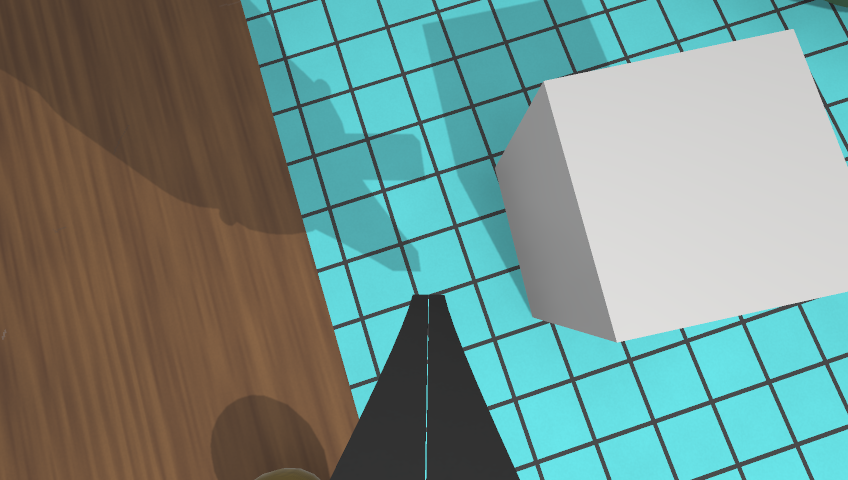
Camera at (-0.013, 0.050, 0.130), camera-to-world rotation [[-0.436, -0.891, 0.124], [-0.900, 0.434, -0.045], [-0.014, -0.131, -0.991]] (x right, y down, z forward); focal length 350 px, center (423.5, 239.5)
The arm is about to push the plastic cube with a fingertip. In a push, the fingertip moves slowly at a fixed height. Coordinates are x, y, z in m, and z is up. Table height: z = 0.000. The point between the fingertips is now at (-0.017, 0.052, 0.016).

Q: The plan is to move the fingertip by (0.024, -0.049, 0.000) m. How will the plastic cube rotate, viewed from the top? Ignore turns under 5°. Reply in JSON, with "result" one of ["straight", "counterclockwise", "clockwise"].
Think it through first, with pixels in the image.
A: The push goes from (428, 301) to (526, 171).
In the image, it goes mostly up.
The center of mass is at (632, 207). Projected to the push's height, it's at (609, 215).
The push's line passes left of the center of mass.
Pushing up, left of the center of mass, turns it clockwise.
Answer: {"result": "clockwise"}
